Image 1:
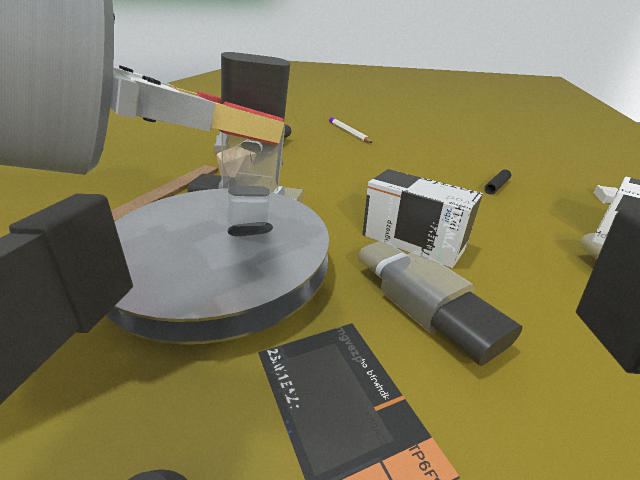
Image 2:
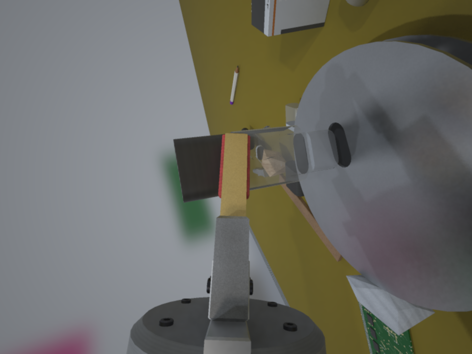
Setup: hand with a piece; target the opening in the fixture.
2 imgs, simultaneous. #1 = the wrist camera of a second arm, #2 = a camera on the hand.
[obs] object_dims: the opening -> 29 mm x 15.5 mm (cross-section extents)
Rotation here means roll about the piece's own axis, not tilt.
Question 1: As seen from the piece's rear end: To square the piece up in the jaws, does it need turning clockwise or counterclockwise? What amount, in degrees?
20.1 deg counterclockwise
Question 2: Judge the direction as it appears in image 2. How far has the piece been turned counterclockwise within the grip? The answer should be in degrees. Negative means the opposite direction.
-20.1
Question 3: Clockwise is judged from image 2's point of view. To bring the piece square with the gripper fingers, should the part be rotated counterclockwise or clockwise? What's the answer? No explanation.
counterclockwise
